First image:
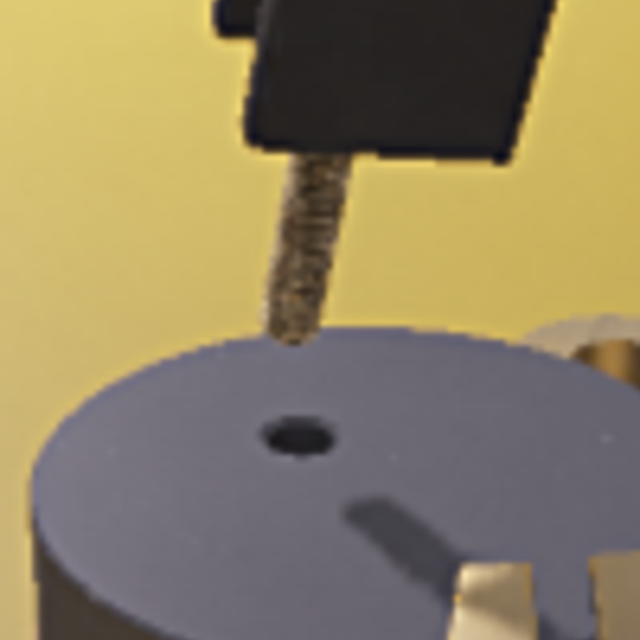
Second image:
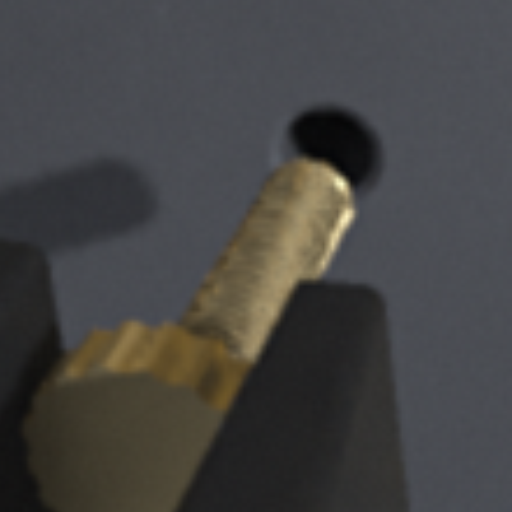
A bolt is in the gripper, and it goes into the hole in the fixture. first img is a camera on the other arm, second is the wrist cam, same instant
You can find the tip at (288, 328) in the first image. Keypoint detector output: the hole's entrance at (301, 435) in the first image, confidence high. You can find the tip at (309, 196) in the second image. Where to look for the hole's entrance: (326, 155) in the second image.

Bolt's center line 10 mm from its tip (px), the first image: (305, 239)
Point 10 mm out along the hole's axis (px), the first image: (302, 342)
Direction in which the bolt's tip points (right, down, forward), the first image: [-0.20, 0.84, 0.50]
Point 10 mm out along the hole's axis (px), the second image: (313, 206)
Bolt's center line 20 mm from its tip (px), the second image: (220, 352)
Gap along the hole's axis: 11.6 mm
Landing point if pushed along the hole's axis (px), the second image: (325, 138)
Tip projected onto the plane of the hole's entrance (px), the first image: (288, 436)
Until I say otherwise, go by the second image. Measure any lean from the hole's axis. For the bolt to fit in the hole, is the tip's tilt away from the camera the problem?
No
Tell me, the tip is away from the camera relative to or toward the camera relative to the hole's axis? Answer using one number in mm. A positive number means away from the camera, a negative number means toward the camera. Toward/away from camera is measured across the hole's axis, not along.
-1.3
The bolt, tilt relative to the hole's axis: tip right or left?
Right
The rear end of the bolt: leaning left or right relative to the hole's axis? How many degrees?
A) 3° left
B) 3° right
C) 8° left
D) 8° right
C
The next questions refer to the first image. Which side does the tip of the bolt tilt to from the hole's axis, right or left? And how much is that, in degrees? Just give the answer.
9° left
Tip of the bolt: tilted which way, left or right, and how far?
9° to the left
